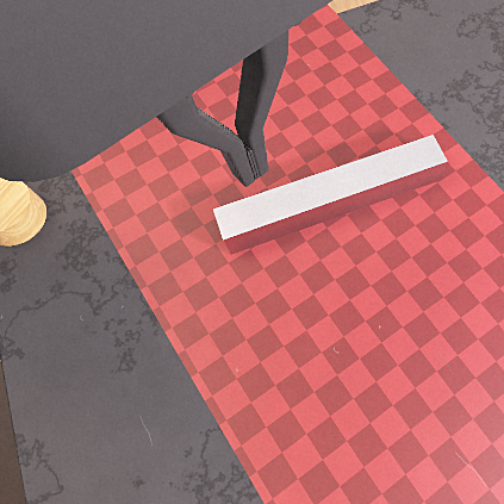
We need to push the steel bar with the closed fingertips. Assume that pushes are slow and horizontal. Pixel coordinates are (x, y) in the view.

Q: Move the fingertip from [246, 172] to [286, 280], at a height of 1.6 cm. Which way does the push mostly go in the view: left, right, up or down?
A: down

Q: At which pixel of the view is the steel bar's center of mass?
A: [333, 193]

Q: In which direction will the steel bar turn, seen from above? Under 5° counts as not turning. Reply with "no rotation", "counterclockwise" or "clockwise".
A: counterclockwise
